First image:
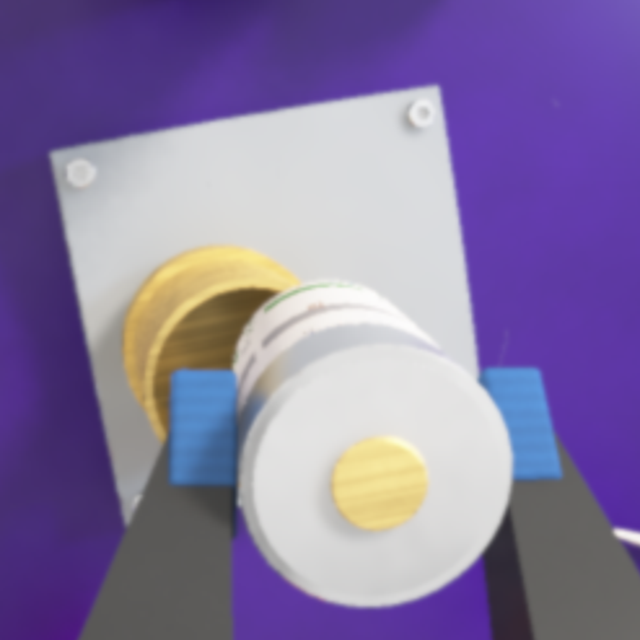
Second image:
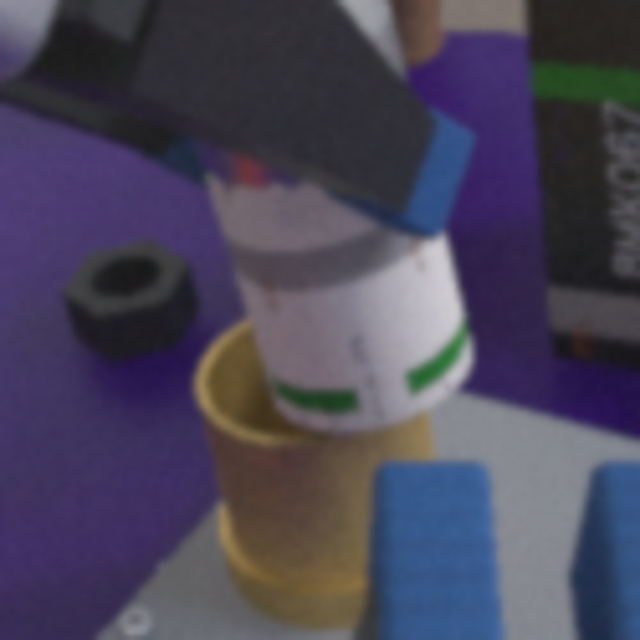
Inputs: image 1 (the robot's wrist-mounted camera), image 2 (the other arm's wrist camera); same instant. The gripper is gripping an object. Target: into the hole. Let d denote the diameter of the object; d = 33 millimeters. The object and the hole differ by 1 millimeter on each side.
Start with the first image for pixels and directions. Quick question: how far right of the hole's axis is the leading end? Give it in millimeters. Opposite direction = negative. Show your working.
Leading end at x=326, y=373, hole at x=251, y=384
Gap along the axis ≈ 3.1 mm
Pushed straight in, it lands at x=322, y=369
Its miss has a component of 70.7 px right
Scale that way ≈ 5.5 px/mm
Offset = 70.7 / 5.5 = 12.9 mm
Final answer: 12.9
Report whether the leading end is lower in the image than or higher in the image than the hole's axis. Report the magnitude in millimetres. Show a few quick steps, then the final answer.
Leading end at x=326, y=373, hole at x=251, y=384
Gap along the axis ≈ 3.1 mm
Pushed straight in, it lands at x=322, y=369
Its miss has a component of 12.6 px up in the image
Scale that way ≈ 5.48 px/mm
Offset = 12.6 / 5.48 = 2.3 mm
Final answer: higher, 2.3 mm
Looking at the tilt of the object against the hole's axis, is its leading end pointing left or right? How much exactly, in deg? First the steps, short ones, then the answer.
Leading end at x=326, y=373
50 mm back along its center line: x=366, y=455
If it were straight, that would be at x=418, y=456
The difference has a component of 52.0 px left
At about 7.37 px/mm, that's 52.0 / 7.37 = 7.1 mm
Its tail end leans asin(7.1 / 50) = 8° that way, so its leading end points right
Final answer: right, 8°
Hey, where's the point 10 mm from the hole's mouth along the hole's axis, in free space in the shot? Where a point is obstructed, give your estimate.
x=261, y=398
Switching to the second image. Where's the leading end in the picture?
x=372, y=372
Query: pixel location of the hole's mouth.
x=308, y=368
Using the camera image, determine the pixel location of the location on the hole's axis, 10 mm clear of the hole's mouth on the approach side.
x=299, y=321
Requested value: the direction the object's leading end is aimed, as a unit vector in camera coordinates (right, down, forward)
[0.25, 0.83, 0.51]
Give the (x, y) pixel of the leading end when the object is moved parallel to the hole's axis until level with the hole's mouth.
x=374, y=387
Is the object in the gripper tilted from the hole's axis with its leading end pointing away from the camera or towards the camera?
towards
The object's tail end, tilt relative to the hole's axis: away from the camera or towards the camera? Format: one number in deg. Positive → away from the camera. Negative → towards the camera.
6
